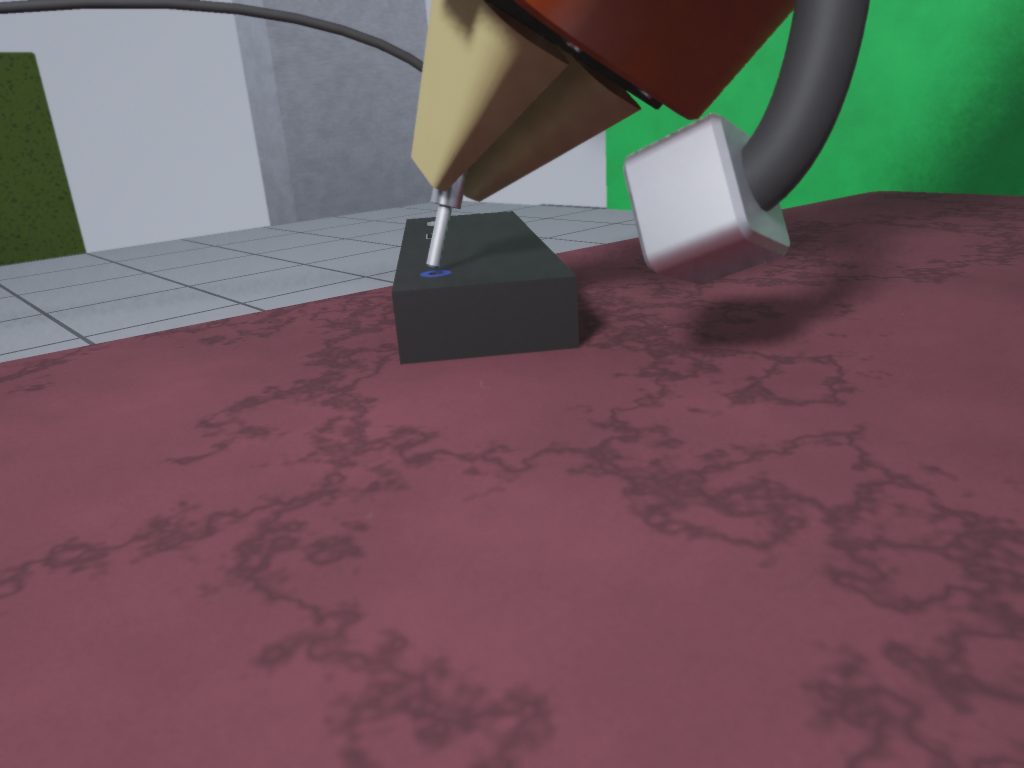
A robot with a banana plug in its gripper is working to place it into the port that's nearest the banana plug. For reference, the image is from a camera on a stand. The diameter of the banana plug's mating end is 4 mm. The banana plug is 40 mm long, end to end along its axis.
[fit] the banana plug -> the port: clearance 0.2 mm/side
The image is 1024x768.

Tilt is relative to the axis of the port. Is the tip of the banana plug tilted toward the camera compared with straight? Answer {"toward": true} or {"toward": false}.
{"toward": true}
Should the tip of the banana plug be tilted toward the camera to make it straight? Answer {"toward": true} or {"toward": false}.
{"toward": false}
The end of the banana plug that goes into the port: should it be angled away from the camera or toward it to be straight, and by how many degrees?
Away from the camera, 8°
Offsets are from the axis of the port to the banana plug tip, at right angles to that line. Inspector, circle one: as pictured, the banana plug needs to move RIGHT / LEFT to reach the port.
Right
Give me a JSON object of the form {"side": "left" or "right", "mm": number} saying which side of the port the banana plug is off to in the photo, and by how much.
{"side": "left", "mm": 0.7}
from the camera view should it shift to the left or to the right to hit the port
to the right
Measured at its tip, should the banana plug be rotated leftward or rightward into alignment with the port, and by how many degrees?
Rightward, 18°
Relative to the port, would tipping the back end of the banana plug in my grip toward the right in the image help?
No
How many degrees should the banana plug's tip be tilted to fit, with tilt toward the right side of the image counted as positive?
18°
